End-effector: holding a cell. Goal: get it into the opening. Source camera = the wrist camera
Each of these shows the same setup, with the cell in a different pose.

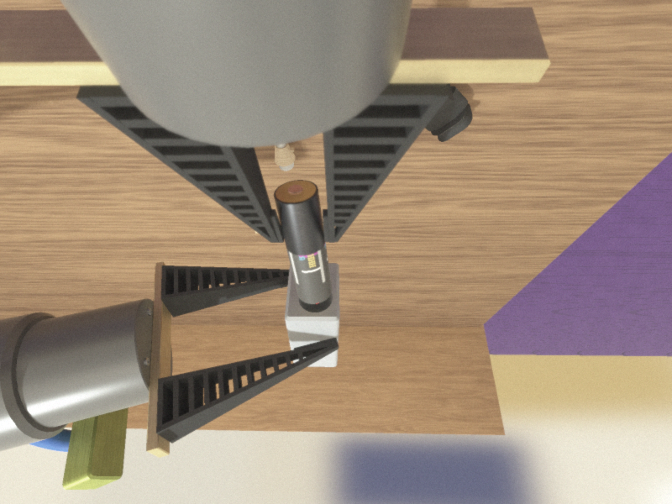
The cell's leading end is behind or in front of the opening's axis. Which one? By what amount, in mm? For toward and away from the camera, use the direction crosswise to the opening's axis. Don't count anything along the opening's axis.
in front, 2 mm

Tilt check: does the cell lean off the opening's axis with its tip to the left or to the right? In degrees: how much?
right, 5°

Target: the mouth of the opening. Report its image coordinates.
(315, 297)

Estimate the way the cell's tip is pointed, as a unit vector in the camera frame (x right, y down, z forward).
[0.09, 0.74, 0.67]

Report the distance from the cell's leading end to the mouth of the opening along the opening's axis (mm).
11 mm

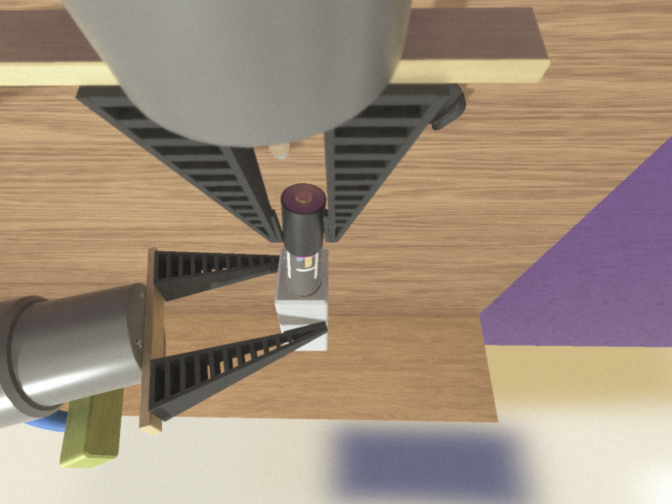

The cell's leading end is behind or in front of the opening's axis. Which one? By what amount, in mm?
in front, 4 mm

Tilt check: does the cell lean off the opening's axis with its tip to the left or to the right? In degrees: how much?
left, 3°

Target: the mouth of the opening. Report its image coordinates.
(304, 282)

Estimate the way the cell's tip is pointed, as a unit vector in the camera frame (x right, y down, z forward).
[-0.08, 0.61, 0.79]

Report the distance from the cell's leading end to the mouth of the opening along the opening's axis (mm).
8 mm
